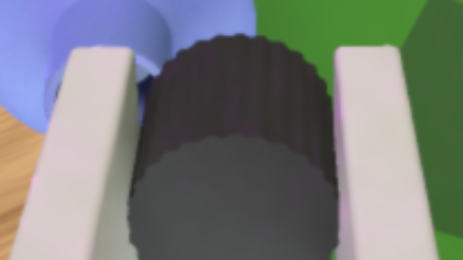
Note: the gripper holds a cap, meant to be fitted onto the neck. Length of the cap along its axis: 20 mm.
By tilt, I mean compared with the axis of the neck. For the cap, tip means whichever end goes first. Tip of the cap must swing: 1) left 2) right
1
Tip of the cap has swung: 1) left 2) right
2
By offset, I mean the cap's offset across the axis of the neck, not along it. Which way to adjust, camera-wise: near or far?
Near.
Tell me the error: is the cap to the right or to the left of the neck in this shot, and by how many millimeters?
To the right, 15.1 millimeters
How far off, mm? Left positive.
-15.1 mm
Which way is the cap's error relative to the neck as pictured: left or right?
Right
